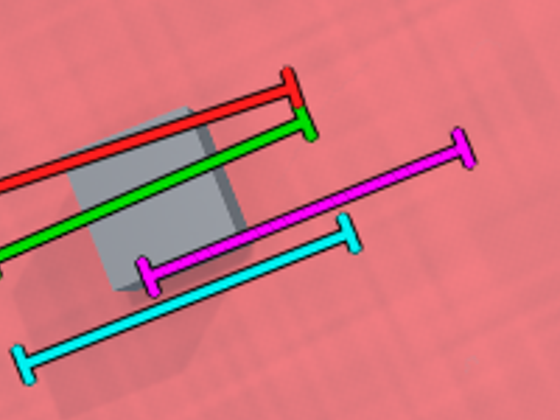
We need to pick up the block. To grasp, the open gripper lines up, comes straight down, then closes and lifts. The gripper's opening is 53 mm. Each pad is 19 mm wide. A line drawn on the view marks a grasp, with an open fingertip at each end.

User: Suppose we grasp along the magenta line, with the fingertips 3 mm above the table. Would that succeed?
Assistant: No.
